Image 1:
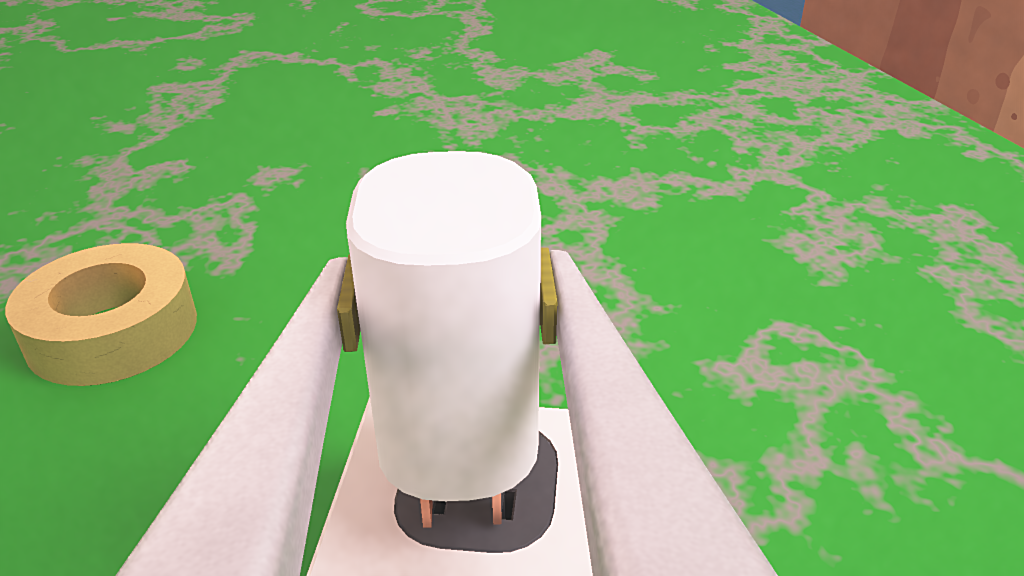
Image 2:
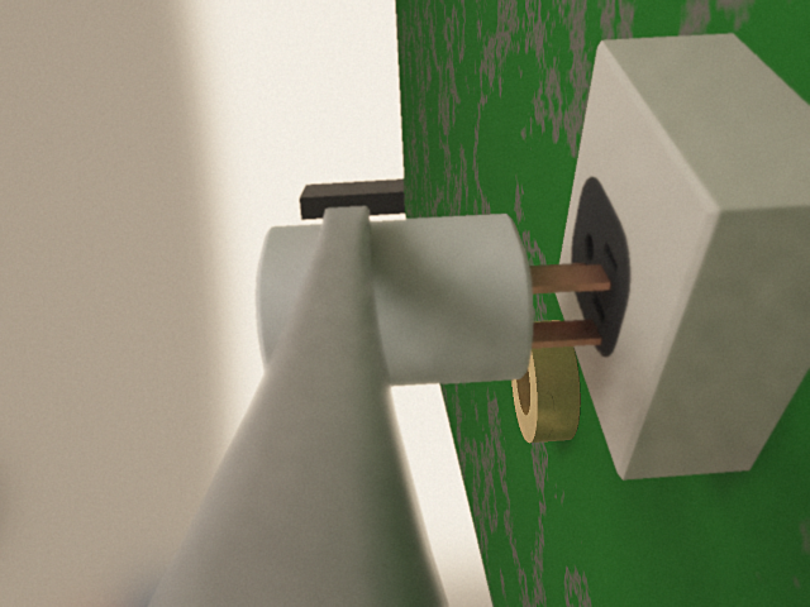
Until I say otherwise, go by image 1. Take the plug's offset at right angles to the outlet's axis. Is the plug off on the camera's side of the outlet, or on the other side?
the camera's side
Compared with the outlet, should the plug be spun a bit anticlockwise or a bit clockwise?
clockwise
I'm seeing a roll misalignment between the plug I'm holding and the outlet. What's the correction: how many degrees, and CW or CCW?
9° CW
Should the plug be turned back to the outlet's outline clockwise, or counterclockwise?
clockwise
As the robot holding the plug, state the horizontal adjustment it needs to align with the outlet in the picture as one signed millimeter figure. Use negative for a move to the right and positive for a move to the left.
-3.1 mm
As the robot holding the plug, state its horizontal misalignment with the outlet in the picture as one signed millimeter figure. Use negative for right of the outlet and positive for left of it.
+3.1 mm
